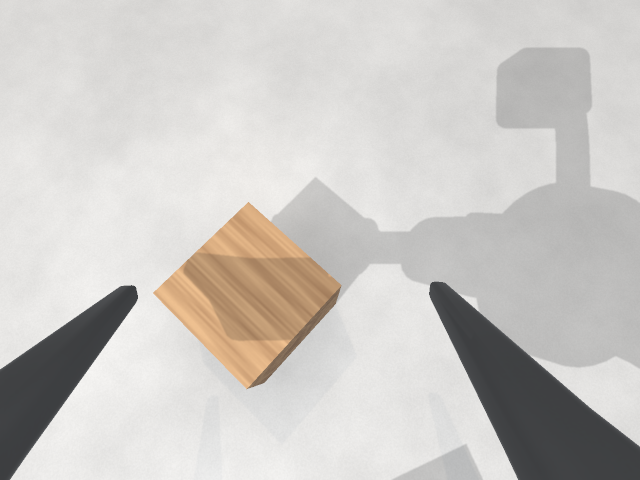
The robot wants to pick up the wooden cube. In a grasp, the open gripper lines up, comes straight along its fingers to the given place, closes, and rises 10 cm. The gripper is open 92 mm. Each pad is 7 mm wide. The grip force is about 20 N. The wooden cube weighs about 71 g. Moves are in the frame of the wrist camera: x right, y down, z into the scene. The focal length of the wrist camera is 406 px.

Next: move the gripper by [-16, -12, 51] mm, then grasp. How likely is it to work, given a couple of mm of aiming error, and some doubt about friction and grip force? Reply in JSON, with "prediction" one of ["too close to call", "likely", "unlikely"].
{"prediction": "too close to call"}

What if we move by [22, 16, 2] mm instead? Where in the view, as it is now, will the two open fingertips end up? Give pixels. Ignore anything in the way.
[209, 340] and [495, 336]

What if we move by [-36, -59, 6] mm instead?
[37, 111] and [317, 109]

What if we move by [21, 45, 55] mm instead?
[240, 376] and [444, 373]

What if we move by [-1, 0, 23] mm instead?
[162, 284] and [410, 281]

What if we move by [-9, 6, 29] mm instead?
[149, 299] and [387, 296]

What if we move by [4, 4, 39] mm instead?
[189, 290] and [412, 287]

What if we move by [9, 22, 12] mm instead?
[178, 352] and [444, 348]

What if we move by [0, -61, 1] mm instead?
[138, 100] and [428, 98]
